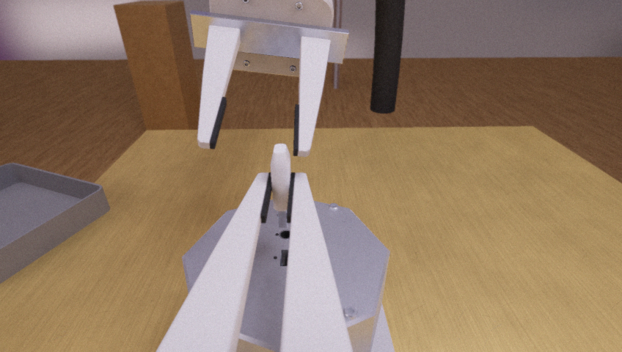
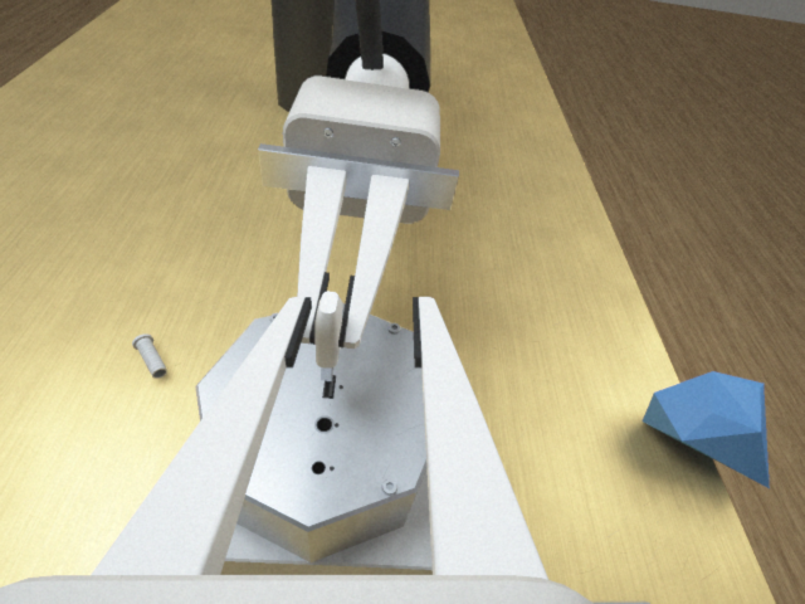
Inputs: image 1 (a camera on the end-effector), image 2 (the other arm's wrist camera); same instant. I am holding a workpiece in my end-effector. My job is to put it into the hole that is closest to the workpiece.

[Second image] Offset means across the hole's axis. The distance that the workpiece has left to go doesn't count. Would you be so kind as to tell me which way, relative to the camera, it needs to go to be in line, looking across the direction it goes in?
Away from the camera
